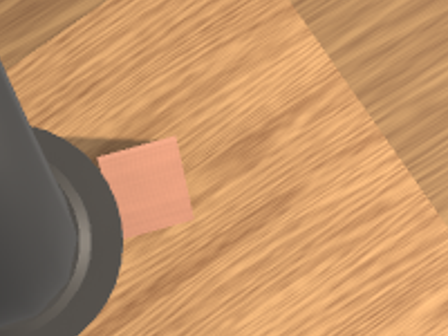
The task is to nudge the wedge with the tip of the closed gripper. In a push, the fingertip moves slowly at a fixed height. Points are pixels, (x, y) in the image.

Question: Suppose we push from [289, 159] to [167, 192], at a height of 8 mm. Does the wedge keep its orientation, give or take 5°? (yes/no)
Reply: no
